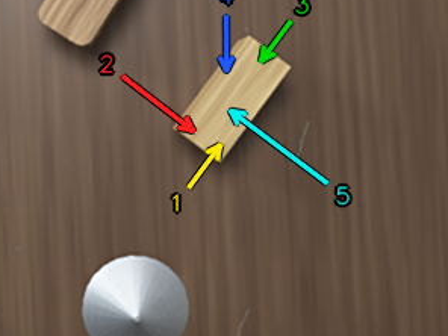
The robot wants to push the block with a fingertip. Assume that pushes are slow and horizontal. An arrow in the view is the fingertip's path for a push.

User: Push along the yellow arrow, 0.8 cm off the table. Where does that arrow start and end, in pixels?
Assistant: From (189, 186) to (220, 145)

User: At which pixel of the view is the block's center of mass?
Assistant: (229, 98)

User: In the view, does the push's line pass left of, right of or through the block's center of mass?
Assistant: Right of it

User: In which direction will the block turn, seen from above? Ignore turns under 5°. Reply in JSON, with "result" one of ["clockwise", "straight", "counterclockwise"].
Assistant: {"result": "counterclockwise"}
